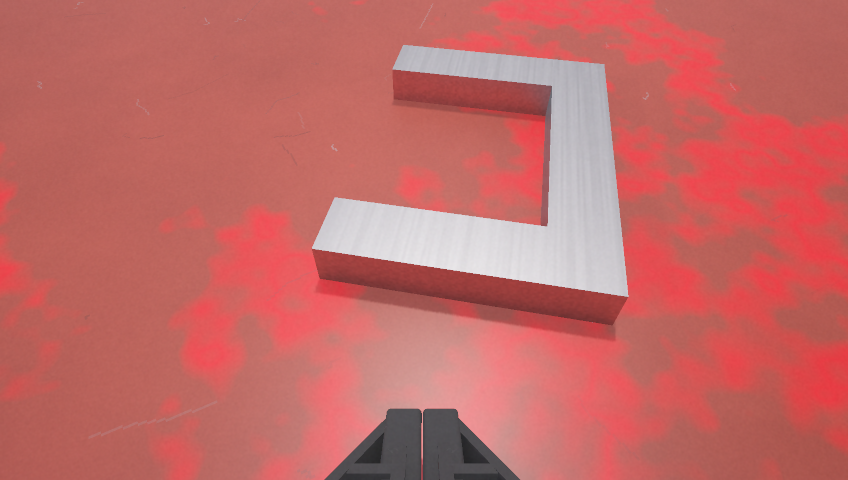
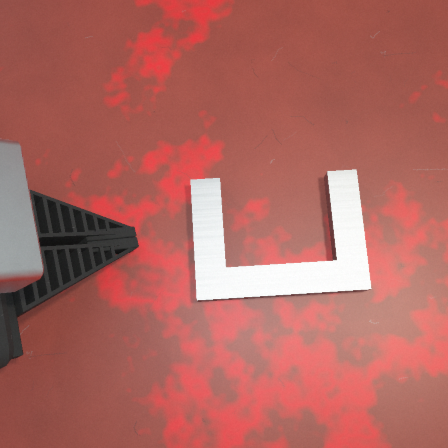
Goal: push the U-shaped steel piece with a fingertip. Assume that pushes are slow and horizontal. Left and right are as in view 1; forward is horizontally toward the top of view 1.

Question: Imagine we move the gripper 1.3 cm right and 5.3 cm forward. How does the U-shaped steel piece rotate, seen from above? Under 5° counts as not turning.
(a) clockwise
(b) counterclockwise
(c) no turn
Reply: c
